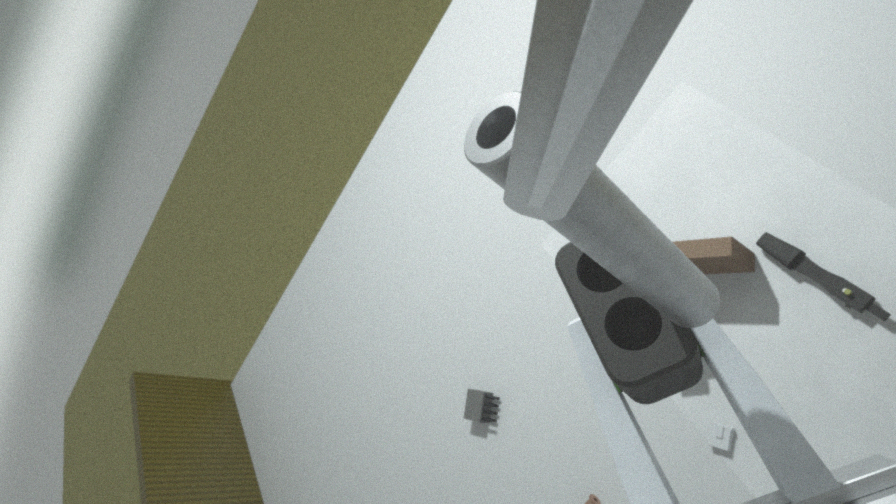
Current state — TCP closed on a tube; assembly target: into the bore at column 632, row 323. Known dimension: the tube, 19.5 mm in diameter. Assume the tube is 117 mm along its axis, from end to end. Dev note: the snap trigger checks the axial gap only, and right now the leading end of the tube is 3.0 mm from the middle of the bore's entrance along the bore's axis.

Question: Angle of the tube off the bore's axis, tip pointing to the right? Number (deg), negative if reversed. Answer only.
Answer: 14

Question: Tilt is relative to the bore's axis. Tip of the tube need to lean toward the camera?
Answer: No

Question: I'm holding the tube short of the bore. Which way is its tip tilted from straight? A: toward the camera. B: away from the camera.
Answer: A

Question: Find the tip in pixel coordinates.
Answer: (691, 302)

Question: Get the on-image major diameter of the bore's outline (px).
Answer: 58 px

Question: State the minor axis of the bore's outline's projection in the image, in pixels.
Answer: 54 px

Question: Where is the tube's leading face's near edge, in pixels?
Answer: (701, 326)

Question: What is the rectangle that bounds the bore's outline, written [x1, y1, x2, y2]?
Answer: [604, 296, 662, 350]

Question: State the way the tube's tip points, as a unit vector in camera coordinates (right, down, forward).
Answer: [0.66, 0.39, 0.64]

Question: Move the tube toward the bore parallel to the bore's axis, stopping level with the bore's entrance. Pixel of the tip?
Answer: (692, 304)
